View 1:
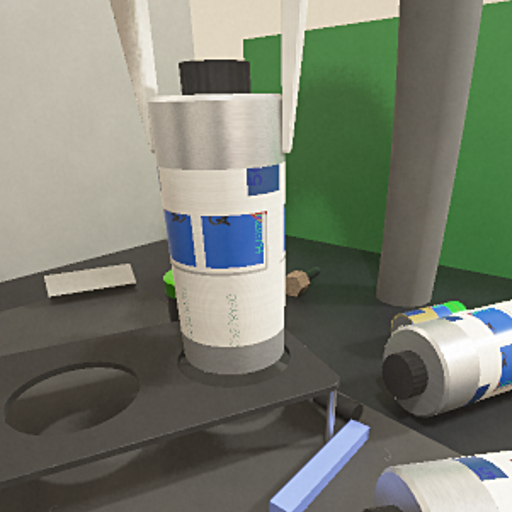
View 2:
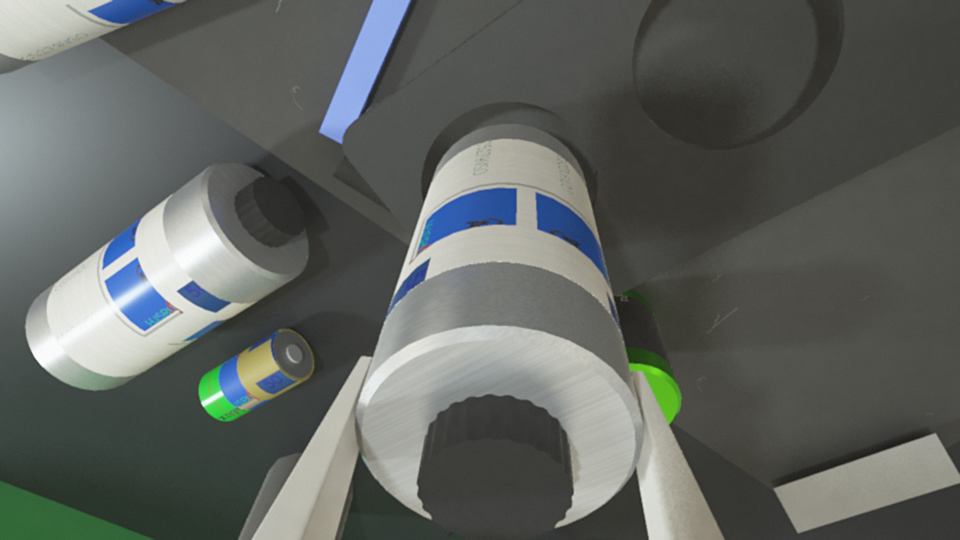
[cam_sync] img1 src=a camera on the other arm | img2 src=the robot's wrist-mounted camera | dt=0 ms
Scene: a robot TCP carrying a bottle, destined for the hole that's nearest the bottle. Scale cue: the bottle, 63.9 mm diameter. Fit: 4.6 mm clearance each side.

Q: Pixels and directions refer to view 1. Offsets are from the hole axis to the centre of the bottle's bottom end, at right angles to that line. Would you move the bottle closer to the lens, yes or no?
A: Yes
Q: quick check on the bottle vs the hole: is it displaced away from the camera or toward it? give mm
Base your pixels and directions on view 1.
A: away from the camera, 2.6 mm
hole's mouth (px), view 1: x=234, y=356
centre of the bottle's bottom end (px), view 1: x=235, y=351
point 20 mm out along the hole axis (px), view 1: x=232, y=328
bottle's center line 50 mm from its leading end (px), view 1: x=229, y=275
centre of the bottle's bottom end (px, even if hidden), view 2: x=508, y=198
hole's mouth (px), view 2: x=508, y=189
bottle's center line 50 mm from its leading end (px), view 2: x=505, y=257
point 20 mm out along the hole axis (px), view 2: x=507, y=210
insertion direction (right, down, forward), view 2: [0.06, -0.51, 0.86]
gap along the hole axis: 2.4 mm
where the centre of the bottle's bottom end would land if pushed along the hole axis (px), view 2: x=508, y=195
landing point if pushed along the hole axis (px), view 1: x=235, y=354
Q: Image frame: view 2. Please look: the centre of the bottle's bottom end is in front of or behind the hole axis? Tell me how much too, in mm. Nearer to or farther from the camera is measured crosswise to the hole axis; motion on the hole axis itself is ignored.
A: behind, 2.7 mm
